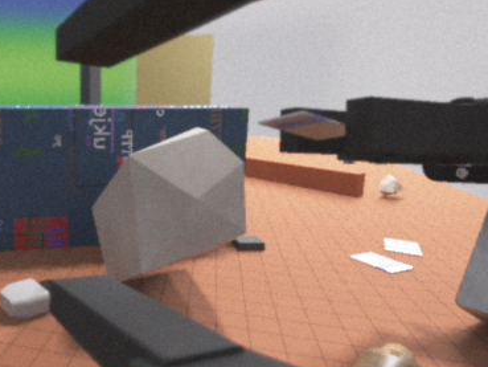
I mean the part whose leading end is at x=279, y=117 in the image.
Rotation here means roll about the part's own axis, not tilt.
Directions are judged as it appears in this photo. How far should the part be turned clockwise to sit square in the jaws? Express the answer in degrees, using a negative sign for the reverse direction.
5
